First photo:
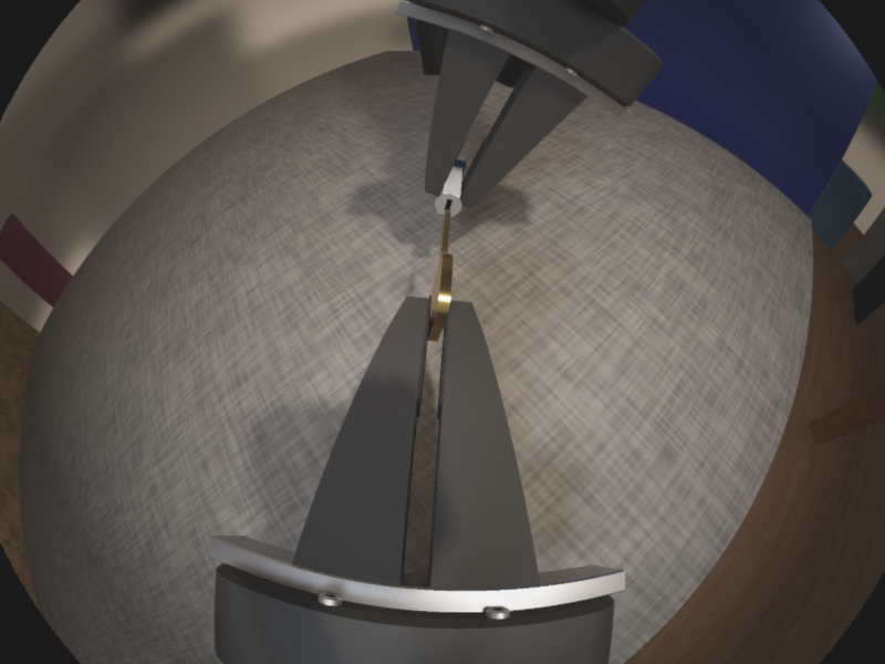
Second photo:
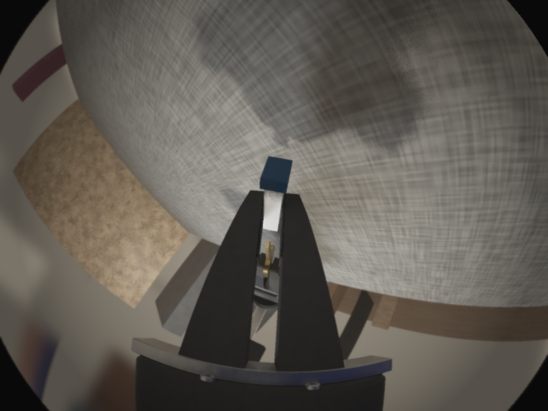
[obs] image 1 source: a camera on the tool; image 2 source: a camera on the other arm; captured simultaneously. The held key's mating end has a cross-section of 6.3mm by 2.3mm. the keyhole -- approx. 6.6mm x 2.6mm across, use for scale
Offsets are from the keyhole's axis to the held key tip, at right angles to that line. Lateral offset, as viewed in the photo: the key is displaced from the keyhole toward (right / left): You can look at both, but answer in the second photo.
Left

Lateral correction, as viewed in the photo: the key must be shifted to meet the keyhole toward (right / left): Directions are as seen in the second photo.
Right

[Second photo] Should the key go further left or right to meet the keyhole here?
right

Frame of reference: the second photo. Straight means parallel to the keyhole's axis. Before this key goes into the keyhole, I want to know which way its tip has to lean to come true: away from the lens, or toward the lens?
Away from the lens

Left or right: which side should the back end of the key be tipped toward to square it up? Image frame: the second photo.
Left

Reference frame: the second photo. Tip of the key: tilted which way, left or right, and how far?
3° to the left

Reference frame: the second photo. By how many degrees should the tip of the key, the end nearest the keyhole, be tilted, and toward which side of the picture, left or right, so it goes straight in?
3° to the right

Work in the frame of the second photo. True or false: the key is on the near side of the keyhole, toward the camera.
True

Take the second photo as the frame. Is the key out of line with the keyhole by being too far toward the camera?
Yes
